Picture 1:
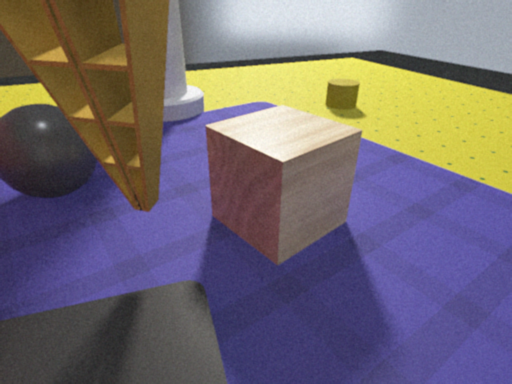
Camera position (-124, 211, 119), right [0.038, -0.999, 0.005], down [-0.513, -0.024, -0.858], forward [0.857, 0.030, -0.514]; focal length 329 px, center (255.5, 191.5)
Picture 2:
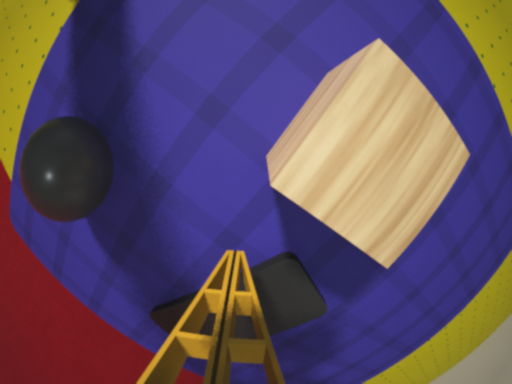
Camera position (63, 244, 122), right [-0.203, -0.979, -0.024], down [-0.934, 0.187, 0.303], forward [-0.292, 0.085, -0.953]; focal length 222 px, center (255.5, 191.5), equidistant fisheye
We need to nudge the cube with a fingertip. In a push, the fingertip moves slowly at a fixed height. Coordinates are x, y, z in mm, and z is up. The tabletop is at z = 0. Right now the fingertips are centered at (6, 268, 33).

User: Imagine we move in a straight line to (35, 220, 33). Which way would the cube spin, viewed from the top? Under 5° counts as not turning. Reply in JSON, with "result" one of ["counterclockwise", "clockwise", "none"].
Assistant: {"result": "none"}

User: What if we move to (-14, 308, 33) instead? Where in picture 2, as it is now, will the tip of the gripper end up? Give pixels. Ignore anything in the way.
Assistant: (176, 292)

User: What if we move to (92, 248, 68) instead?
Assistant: (221, 20)

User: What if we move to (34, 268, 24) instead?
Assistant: (223, 196)

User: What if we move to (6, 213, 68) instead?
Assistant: (377, 283)

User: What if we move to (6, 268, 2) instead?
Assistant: (241, 228)
